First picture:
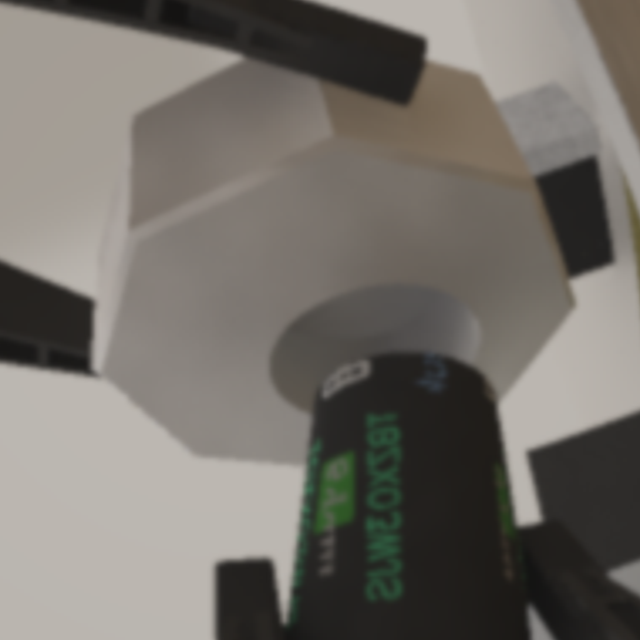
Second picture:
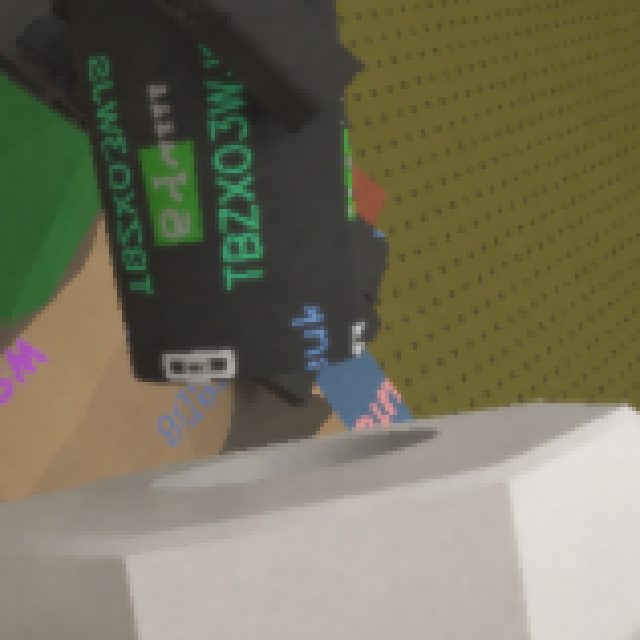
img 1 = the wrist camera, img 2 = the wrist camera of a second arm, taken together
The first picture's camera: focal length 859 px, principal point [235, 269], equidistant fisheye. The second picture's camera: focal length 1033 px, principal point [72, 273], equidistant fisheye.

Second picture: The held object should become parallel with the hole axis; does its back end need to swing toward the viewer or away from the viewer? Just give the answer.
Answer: away
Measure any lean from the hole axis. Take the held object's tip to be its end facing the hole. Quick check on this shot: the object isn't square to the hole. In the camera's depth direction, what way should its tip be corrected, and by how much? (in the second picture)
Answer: Toward the camera, 9°
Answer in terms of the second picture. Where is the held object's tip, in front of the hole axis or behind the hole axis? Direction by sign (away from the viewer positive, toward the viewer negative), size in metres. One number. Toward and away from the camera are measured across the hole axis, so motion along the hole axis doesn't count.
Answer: 0.0008
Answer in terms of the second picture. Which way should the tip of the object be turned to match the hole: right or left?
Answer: Right
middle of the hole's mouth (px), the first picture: [375, 358]
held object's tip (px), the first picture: [405, 408]
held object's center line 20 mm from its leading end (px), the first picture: [407, 526]
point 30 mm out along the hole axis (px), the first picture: [410, 520]
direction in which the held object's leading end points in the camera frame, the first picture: [0.10, -0.72, 0.69]
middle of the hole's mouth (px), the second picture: [295, 458]
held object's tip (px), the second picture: [247, 361]
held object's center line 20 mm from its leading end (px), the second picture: [227, 196]
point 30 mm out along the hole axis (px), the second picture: [249, 214]
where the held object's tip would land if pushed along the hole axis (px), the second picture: [266, 463]
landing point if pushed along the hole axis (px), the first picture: [390, 345]
